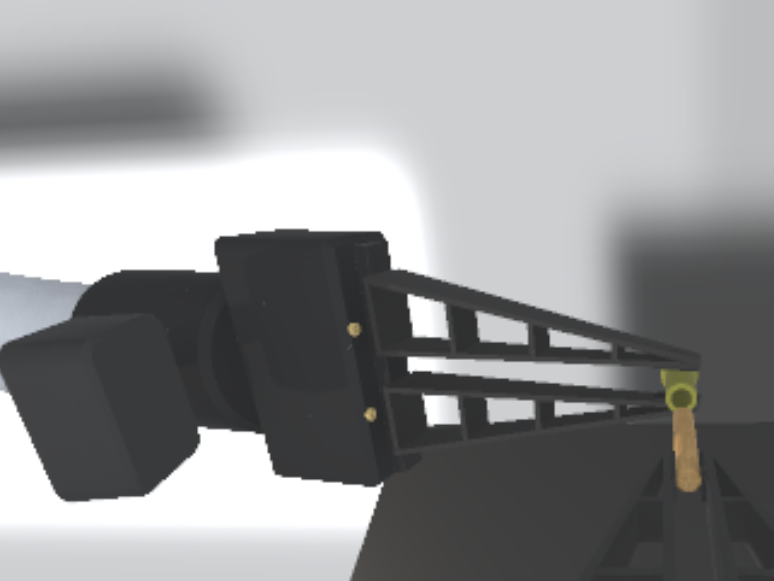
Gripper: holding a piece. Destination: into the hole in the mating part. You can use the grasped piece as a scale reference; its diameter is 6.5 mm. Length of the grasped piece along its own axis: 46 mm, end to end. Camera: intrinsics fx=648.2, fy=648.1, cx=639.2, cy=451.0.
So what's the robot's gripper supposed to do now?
It's lined up and straight, so guide it straight in.
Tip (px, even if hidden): (682, 415)
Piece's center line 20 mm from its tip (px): (685, 441)
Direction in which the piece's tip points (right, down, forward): [0.03, -0.41, 0.91]
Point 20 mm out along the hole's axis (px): (683, 420)
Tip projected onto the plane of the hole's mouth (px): (681, 399)
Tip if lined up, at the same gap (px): (682, 415)
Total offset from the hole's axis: 0.0 mm
